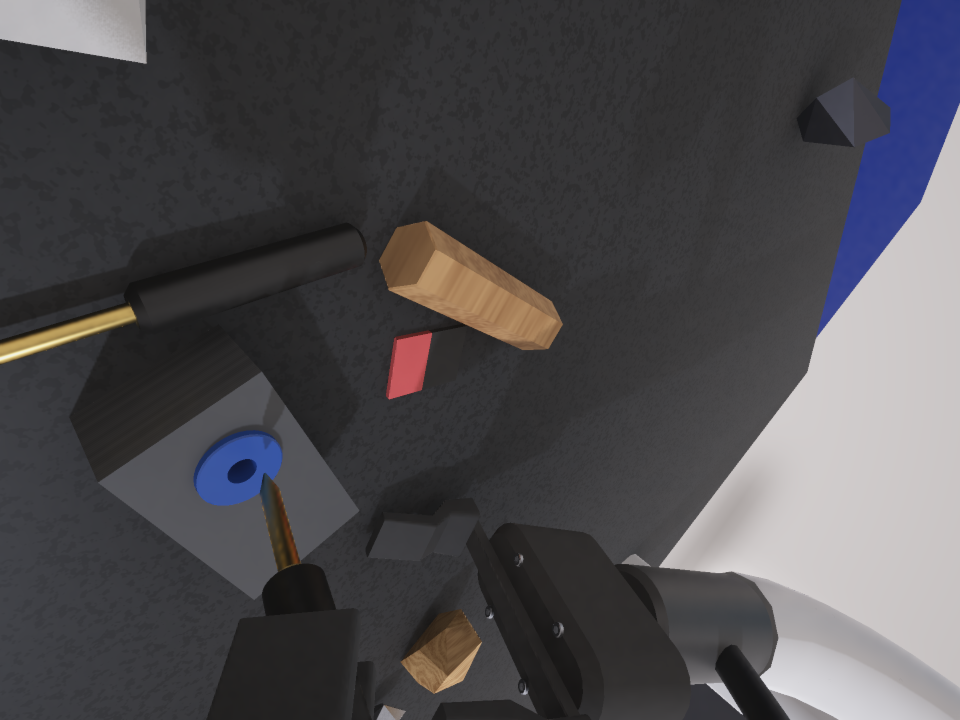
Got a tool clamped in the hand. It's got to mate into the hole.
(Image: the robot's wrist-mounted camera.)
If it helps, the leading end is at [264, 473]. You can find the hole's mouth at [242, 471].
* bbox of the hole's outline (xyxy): [227, 459, 256, 483]
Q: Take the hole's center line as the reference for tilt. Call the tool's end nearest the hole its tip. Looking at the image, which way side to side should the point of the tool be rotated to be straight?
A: Left
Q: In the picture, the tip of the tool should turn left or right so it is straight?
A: left
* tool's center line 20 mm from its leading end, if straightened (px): [304, 527]
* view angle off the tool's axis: 42 degrees
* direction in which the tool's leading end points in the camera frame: [-0.46, -0.49, 0.74]
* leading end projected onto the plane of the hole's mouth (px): [256, 463]
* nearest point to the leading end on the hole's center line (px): [250, 482]
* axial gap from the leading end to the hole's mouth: 4.4 mm
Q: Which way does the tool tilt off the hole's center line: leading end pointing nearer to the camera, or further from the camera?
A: further
